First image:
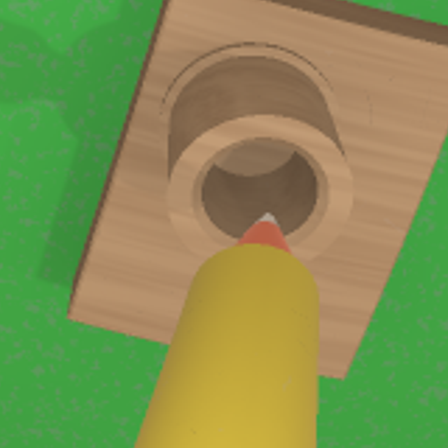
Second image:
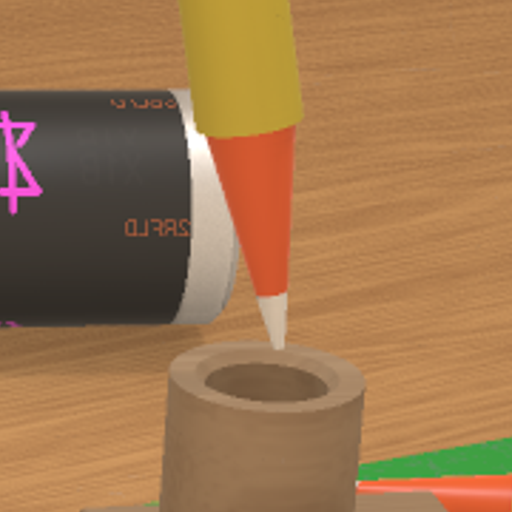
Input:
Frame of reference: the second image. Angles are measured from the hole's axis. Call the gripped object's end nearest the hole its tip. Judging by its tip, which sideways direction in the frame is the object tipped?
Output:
Right

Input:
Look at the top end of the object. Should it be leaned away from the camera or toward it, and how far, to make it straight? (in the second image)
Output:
Toward the camera, 4 degrees

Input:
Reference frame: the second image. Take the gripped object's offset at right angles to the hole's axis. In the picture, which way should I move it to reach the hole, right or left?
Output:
left

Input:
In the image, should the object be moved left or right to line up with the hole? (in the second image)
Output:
Left

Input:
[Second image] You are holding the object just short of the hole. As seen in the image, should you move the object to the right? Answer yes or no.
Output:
No
